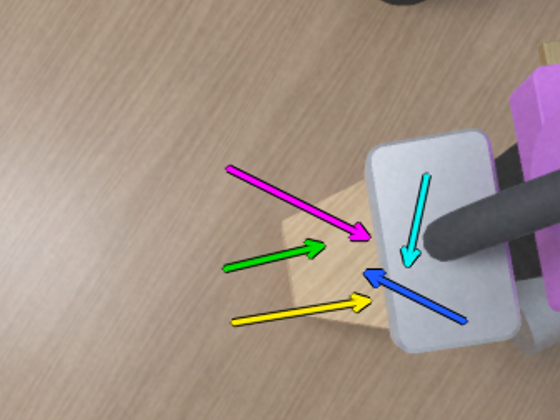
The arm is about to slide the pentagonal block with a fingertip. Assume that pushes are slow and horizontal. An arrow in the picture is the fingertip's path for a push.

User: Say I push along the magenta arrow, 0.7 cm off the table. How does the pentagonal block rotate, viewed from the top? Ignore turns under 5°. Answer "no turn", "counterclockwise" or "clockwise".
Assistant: clockwise
